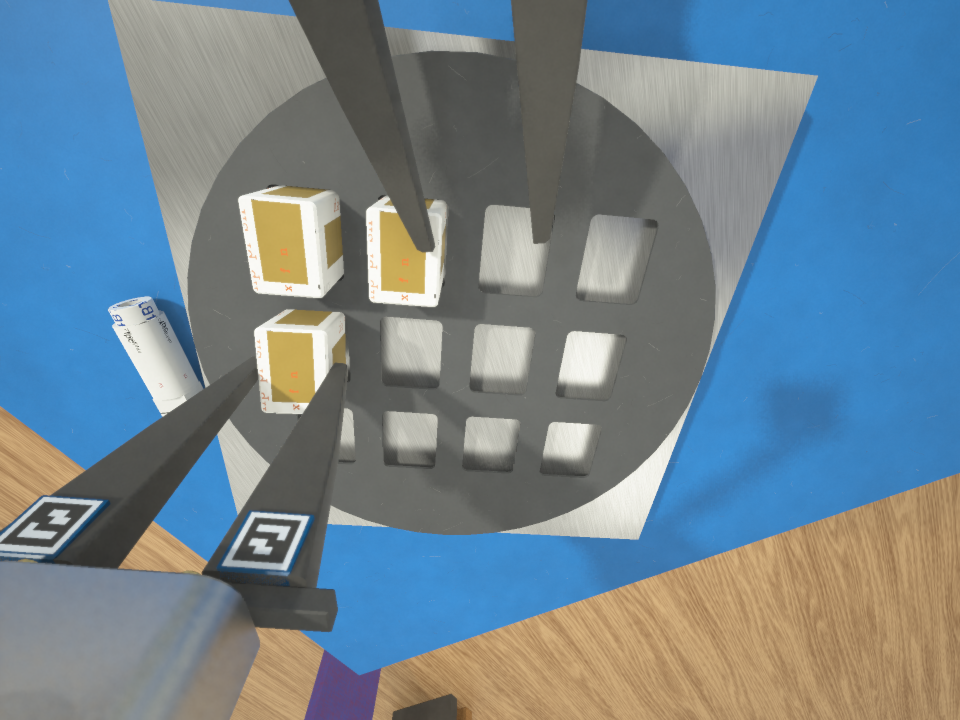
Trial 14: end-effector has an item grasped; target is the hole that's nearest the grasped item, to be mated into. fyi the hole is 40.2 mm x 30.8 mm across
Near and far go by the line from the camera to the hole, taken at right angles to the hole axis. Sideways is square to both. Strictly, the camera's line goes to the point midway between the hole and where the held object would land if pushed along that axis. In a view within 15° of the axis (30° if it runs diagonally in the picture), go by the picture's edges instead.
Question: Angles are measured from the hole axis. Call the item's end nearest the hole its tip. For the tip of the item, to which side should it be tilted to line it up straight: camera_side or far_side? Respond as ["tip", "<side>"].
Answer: ["tip", "camera_side"]
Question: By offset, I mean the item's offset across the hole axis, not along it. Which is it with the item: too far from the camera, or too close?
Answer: Too close to the camera, 2.3 mm.
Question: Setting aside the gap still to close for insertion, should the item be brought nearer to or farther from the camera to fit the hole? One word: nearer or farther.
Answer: farther
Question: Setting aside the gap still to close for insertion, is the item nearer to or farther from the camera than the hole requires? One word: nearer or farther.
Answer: nearer
